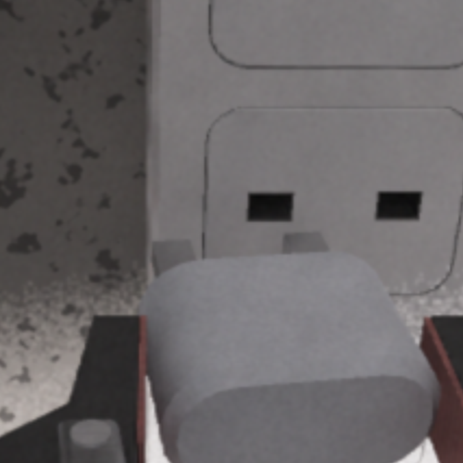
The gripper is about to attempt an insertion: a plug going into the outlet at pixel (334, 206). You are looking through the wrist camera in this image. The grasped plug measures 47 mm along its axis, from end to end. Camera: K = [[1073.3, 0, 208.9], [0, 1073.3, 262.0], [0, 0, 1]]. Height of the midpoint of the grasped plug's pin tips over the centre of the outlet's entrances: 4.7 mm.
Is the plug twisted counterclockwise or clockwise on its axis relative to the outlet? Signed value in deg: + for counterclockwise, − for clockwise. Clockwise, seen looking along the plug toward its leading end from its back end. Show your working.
Across its leading end, its midline runs from [151, 250] to [318, 240]
Matched to the outlet, that would run from [151, 250] to [318, 240]
So it's rolled about 0°
So: 0

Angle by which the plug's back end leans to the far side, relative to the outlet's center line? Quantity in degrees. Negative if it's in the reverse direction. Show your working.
If it were straight, the plug would be seen about 28° from end-on
It's seen about 33° from end-on
Its back end leans 33 - 28 = 5° to the far side, so its leading end points to the near side
So: 5

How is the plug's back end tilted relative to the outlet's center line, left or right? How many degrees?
Right, 4°

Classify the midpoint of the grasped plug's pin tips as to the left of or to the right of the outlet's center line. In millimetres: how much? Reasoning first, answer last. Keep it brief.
Leading end at [235, 245], outlet at [334, 206]
Gap along the axis ≈ 4.7 mm
Pushed straight in, it lands at [233, 232]
Its miss has a component of 104.8 px left
Scale that way ≈ 5.92 px/mm
Offset = 104.8 / 5.92 = 17.7 mm
So: Left, 17.7 mm

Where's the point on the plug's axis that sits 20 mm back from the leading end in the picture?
[261, 312]

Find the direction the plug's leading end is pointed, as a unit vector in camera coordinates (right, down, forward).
[-0.17, -0.52, 0.84]

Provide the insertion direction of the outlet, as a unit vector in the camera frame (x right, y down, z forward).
[-0.08, -0.48, 0.87]

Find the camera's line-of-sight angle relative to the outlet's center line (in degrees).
28°
